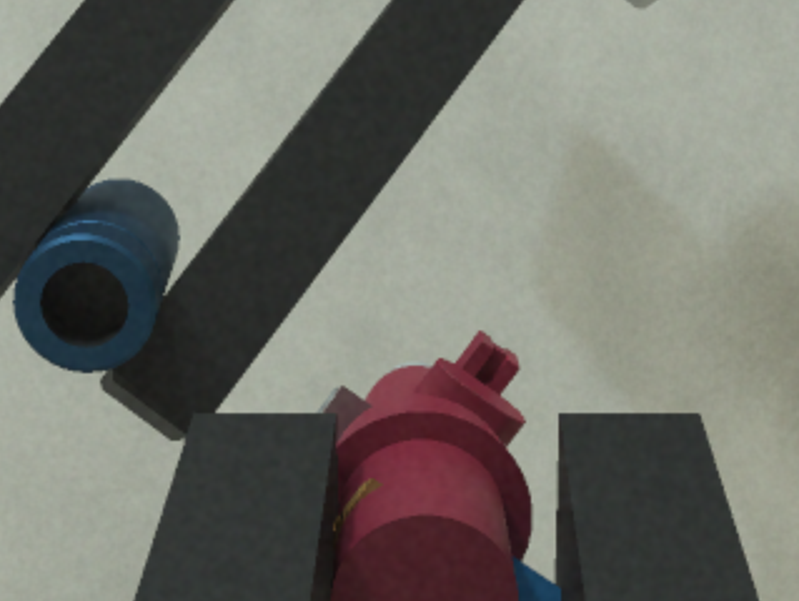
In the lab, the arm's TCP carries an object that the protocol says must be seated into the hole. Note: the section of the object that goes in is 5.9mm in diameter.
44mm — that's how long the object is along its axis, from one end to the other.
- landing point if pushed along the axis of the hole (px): [413, 392]

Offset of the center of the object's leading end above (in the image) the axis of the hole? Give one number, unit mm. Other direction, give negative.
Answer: -8

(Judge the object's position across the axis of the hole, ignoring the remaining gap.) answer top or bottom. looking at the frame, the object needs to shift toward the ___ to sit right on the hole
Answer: top

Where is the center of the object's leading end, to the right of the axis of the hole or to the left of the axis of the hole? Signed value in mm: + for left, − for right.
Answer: -26

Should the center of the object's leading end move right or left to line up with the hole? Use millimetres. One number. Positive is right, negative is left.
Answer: -26
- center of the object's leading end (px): [414, 396]

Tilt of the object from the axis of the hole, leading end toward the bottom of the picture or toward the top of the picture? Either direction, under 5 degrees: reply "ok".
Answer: ok

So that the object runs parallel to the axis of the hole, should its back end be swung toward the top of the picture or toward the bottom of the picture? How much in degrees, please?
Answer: up, 2.1 degrees

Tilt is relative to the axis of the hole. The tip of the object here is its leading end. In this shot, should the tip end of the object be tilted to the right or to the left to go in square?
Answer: It should be tilted to the left.

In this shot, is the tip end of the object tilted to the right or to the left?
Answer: It's tilted to the right.
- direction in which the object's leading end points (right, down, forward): [-0.06, -0.31, 0.95]
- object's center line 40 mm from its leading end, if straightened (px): [457, 552]
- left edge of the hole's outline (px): [40, 306]

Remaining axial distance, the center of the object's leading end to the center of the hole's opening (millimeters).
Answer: Hard to tell when looking along the axis: roughly 0 to 10 mm. A side view would settle it.
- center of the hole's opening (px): [84, 305]
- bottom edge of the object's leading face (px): [415, 431]
